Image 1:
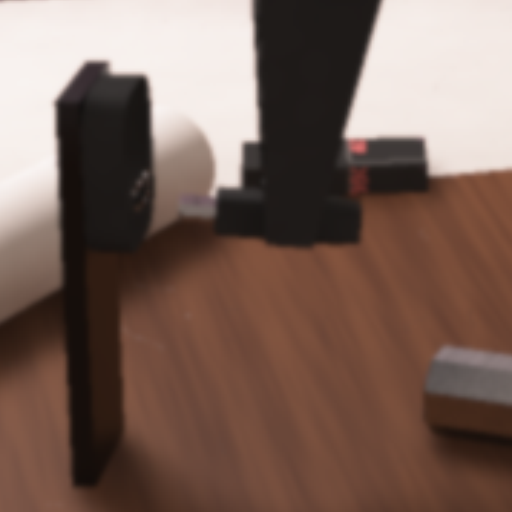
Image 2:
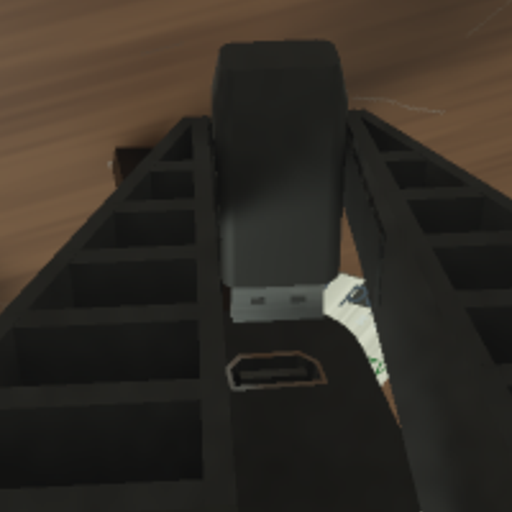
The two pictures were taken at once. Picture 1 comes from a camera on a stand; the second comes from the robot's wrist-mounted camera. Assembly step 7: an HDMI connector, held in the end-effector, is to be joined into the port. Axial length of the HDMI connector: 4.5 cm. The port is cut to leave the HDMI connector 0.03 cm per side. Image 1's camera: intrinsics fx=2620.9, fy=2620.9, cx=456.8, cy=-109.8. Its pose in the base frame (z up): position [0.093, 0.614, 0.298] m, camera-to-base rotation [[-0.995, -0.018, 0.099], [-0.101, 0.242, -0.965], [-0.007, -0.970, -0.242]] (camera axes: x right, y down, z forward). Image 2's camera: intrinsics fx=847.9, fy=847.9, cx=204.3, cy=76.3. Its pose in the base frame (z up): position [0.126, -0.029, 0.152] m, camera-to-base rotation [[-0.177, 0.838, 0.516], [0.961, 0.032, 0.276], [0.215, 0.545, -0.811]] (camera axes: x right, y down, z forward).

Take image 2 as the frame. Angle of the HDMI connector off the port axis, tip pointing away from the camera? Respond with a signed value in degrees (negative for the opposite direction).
-0.9
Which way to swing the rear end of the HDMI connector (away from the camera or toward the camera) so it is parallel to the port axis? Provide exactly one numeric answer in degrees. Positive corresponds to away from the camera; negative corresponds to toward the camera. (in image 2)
-0.9
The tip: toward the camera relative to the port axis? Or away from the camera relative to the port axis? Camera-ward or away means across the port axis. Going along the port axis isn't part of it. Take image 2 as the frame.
away
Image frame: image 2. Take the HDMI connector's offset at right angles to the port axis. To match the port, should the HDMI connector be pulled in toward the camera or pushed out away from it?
Pulled in
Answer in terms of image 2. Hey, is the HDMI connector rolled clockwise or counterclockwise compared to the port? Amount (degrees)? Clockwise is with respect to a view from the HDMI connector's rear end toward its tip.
11.2° clockwise
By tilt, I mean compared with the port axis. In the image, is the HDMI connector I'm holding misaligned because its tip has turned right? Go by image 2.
Yes
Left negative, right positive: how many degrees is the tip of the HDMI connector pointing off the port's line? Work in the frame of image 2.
12.9°
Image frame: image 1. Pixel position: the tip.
(178, 207)
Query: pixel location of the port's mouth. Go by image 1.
(141, 191)
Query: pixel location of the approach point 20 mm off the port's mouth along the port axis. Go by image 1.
(222, 194)
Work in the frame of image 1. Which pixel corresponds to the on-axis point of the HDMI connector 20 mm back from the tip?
(260, 214)
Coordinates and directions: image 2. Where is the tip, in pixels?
(276, 311)
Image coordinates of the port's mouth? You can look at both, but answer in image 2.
(274, 369)
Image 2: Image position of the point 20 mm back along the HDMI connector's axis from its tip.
(277, 206)
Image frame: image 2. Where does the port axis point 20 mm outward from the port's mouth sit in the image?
(304, 279)
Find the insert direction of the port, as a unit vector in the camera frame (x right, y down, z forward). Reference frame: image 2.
[-0.18, 0.84, 0.52]
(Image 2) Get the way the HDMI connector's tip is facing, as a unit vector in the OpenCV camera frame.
[0.03, 0.89, 0.45]
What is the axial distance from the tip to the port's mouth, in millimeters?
9.0
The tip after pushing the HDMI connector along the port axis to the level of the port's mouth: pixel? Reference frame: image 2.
(264, 349)
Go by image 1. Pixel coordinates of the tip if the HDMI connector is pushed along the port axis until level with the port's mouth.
(142, 206)
